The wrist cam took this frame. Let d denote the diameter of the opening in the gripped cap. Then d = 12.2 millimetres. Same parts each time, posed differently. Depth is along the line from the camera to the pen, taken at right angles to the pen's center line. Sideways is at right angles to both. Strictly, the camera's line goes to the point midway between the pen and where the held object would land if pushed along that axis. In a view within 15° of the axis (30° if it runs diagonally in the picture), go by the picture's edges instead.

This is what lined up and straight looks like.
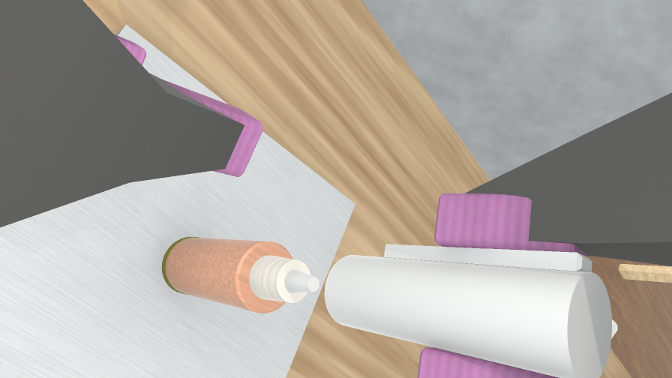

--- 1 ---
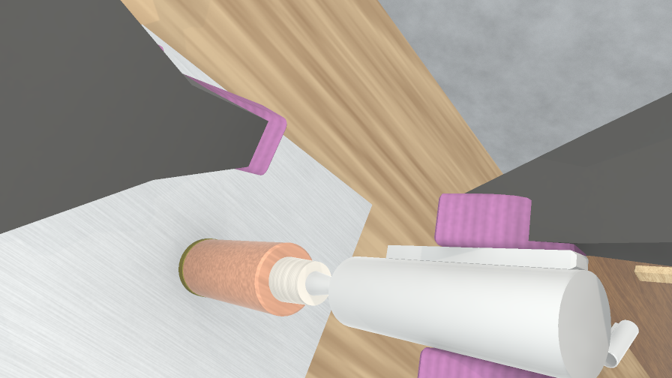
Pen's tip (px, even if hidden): [335, 286]
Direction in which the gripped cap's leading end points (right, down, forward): [-0.61, 0.07, 0.79]

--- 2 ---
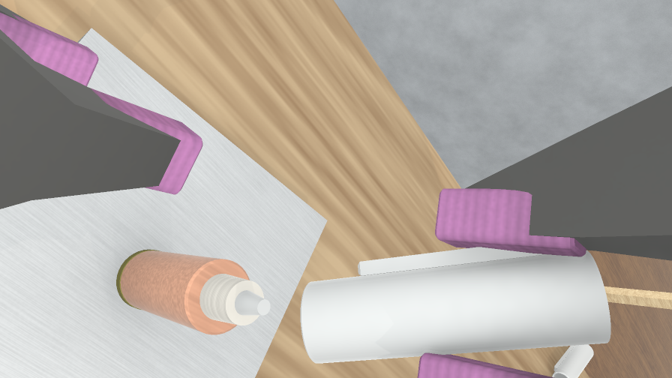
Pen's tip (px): [264, 307]
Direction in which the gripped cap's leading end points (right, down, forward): [-0.96, 0.16, 0.25]

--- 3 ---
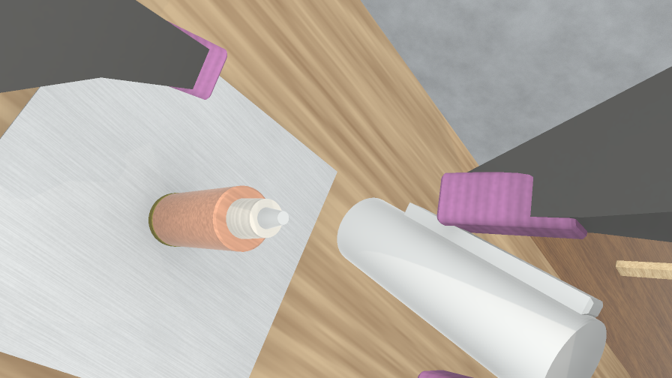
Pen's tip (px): [283, 217]
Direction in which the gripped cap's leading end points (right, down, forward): [-0.55, -0.33, 0.77]

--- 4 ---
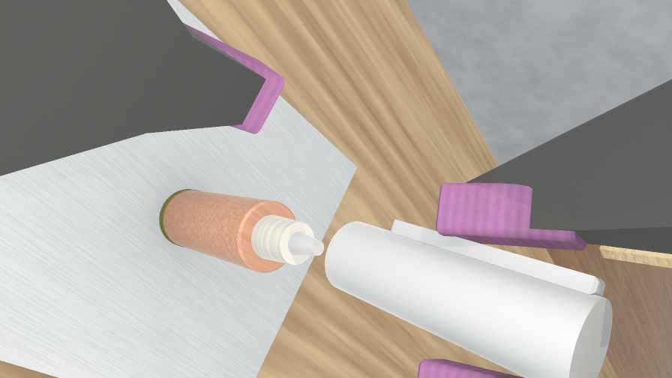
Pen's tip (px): [318, 248]
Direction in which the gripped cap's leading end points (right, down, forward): [-0.67, -0.17, 0.72]

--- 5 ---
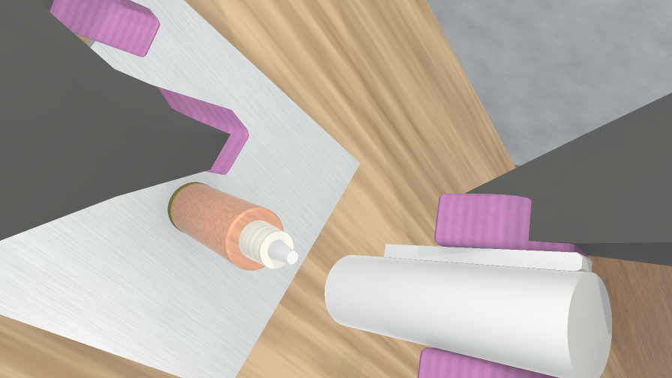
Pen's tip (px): [292, 257]
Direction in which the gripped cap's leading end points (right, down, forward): [-0.65, 0.05, 0.75]

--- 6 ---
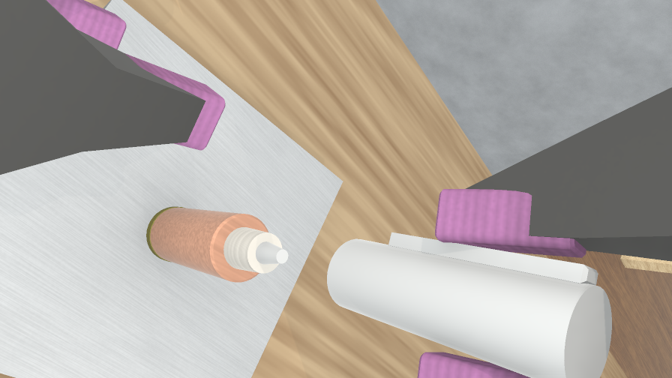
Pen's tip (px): [282, 256]
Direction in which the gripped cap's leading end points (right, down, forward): [-0.64, -0.05, 0.77]

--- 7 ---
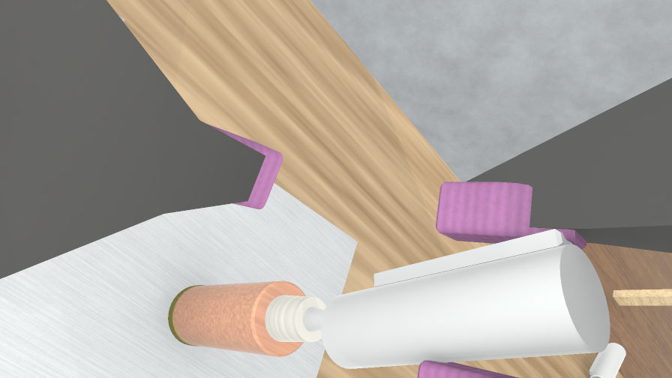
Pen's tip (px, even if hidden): [334, 320]
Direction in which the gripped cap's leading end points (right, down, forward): [-0.67, 0.30, 0.68]
